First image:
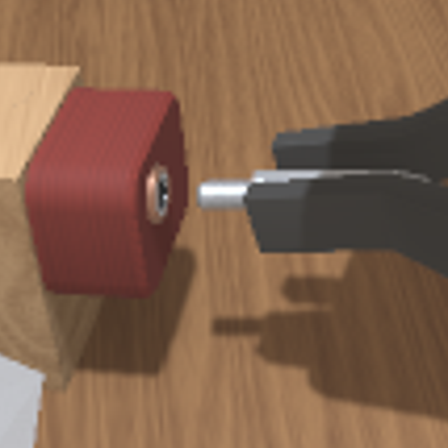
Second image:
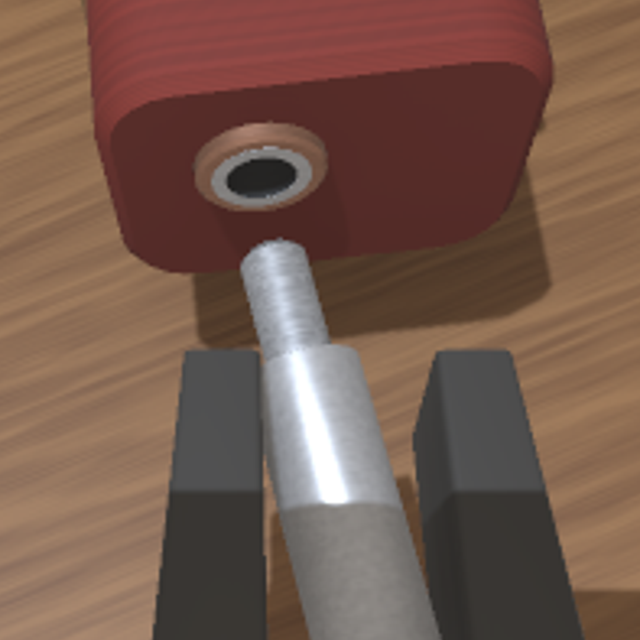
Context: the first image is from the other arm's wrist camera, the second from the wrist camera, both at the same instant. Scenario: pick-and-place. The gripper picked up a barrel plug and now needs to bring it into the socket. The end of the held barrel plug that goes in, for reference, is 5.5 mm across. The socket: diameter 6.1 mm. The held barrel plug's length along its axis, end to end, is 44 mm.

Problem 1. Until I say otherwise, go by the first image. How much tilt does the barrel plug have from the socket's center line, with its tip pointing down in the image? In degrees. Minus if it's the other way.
4
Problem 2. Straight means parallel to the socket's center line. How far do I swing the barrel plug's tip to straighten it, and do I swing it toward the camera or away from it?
7°, away from the camera
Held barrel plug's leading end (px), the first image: (198, 195)
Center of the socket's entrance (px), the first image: (162, 194)
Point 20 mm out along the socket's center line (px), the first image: (263, 199)
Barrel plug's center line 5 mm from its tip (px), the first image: (224, 195)
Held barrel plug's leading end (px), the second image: (270, 252)
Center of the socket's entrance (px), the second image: (261, 178)
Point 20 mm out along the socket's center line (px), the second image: (287, 395)
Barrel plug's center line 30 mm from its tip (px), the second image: (364, 600)
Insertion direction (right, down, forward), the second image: [-0.09, -0.94, 0.33]
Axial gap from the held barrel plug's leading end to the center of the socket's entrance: 7.1 mm
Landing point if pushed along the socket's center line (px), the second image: (261, 178)
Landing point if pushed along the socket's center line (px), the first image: (162, 194)
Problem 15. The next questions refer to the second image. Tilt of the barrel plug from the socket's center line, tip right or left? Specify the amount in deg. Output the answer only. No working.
Left, 7 deg
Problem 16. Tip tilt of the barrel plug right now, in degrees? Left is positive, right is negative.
+7°
